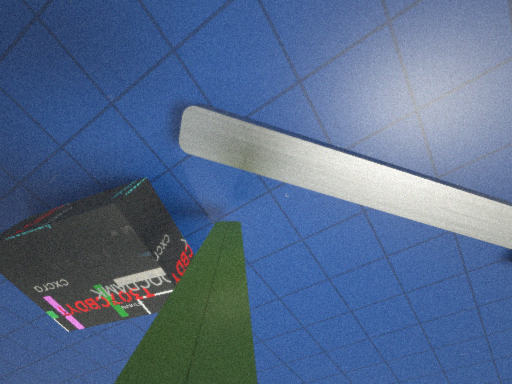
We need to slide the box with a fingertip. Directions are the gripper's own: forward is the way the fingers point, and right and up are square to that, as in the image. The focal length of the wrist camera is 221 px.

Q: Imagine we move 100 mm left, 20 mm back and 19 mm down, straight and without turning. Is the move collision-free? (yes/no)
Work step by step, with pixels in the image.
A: Path of the gripper's tip: (229, 225) to (28, 278)
Height above the table: 13 mm to 33 mm
After 28 mm, a finger hits the box at (154, 259).
Answer: no
